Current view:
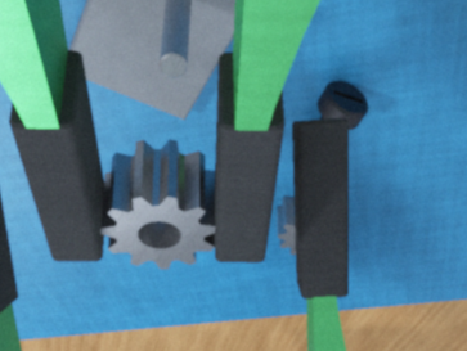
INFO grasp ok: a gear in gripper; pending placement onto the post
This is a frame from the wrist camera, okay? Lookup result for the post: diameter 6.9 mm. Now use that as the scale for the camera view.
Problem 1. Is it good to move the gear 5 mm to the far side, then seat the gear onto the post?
No. Tilt the gear's rear end 2 degrees left, pivoting on its leading end. Then make that move, and push it straight on.
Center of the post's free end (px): (173, 67)
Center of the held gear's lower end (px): (161, 180)
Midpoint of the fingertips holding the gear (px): (159, 228)
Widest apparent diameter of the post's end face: 25 px
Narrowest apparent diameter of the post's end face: 21 px
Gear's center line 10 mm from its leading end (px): (160, 218)
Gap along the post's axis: 42 mm
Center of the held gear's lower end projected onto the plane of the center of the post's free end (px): (172, 50)
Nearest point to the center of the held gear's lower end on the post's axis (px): (162, 195)
